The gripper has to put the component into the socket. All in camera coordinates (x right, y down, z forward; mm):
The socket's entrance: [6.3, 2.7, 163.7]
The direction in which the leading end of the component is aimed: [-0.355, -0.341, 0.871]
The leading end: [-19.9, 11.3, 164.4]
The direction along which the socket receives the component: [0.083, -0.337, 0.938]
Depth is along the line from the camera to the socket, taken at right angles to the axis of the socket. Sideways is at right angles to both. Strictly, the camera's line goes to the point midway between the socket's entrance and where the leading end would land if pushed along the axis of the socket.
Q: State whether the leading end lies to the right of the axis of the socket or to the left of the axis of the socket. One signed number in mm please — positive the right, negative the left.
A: -22.2
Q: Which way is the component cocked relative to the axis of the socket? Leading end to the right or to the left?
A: left
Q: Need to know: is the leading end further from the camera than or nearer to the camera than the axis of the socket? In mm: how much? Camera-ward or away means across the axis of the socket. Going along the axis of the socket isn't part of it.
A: further, 15.7 mm
